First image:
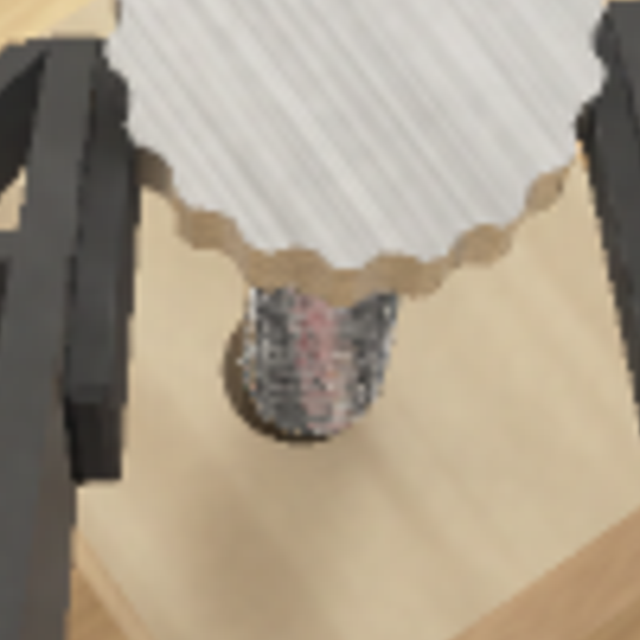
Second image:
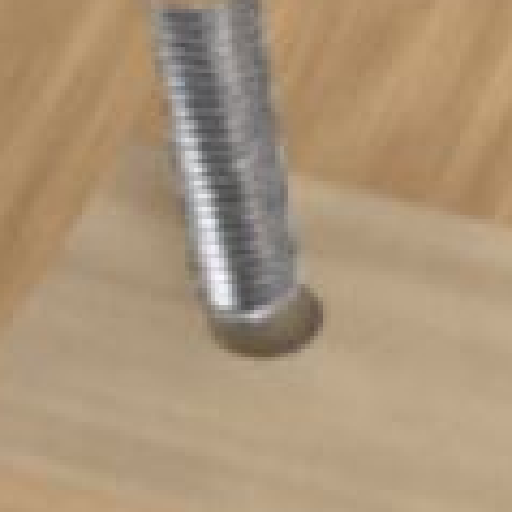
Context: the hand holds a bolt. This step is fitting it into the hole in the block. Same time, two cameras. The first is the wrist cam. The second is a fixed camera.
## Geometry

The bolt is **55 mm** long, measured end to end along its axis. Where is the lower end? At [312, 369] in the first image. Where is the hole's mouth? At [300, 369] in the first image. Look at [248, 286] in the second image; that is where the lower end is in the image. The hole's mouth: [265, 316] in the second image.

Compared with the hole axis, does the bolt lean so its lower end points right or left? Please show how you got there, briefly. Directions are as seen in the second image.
Lower end at [248, 286]
20 mm back along its center line: [215, 78]
If it were straight, that would be at [233, 77]
The difference has a component of 18.1 px left
At about 14.37 px/mm, that's 18.1 / 14.37 = 1.3 mm
Its back end leans asin(1.3 / 20) = 4° that way, so its lower end points right
Answer: Right
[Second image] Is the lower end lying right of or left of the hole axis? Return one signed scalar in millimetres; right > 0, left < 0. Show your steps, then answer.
Lower end at [248, 286], hole at [265, 316]
Gap along the axis ≈ 2.9 mm
Pushed straight in, it lands at [250, 314]
Its miss has a component of 14.8 px left
Scale that way ≈ 13.4 px/mm
Offset = 14.8 / 13.4 = 1.1 mm
Answer: -1.1
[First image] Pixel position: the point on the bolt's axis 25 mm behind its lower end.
[329, 245]
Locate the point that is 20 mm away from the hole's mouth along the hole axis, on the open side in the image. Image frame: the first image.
[289, 262]
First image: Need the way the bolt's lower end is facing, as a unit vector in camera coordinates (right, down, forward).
[-0.05, 0.45, 0.89]
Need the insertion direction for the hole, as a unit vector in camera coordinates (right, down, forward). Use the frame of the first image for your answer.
[0.00, 0.48, 0.88]
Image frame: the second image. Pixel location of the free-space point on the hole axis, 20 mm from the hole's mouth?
[251, 111]
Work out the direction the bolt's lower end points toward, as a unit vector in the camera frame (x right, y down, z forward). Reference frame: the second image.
[0.08, 0.60, 0.79]
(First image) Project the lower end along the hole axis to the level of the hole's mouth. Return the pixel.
[314, 383]
